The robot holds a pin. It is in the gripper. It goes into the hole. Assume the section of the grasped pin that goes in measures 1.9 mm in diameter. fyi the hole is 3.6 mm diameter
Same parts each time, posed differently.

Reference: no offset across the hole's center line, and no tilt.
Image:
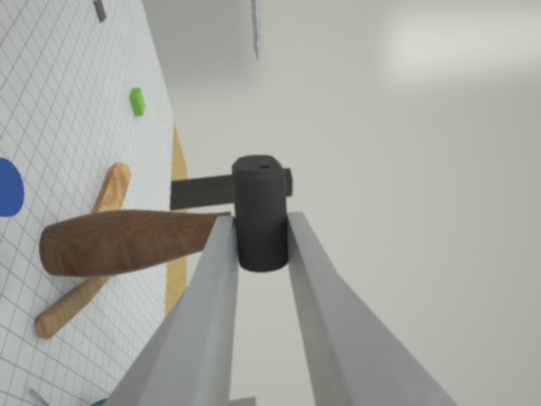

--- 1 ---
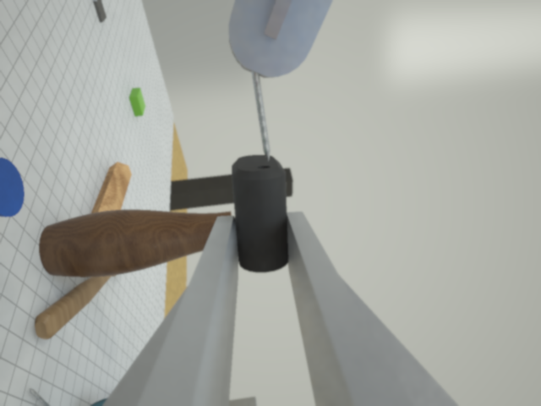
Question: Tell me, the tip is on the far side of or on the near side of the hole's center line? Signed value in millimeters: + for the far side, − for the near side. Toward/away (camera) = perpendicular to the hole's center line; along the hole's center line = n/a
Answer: 0.1

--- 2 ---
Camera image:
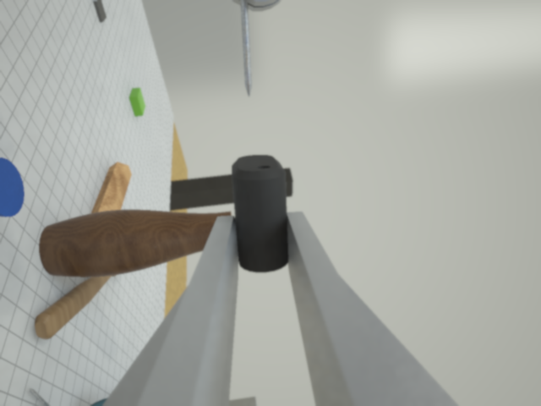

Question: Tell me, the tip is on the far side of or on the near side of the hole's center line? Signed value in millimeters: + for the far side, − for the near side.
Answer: 3.5
